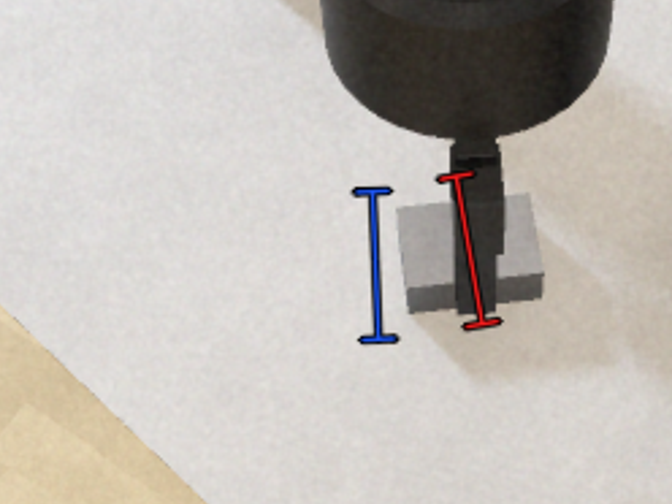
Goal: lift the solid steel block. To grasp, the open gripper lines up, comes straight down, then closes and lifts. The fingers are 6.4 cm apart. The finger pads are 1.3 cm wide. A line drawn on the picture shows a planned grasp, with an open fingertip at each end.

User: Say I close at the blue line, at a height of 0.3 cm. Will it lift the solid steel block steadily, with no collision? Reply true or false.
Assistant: false
